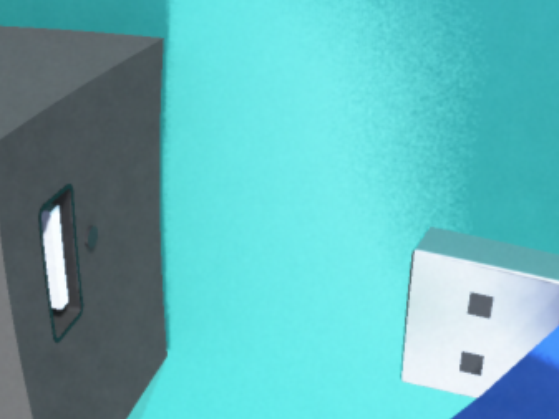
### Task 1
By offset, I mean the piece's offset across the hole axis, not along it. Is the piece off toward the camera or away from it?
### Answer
toward
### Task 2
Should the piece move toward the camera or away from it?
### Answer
away
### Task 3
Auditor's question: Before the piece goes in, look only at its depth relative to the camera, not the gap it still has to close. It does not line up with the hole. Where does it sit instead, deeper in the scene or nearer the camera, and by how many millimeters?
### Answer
Nearer the camera, 2.0 mm
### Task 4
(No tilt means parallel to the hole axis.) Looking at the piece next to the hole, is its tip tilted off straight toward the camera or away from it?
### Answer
Its tip is tilted off away from the camera.
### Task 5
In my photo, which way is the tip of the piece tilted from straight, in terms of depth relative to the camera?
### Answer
Away from the camera
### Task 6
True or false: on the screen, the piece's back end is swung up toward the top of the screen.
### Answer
False
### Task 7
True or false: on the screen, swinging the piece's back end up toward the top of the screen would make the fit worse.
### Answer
False
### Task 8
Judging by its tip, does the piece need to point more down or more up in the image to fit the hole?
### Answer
down
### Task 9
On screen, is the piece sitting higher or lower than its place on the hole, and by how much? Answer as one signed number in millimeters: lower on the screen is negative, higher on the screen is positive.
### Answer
+1.6 mm
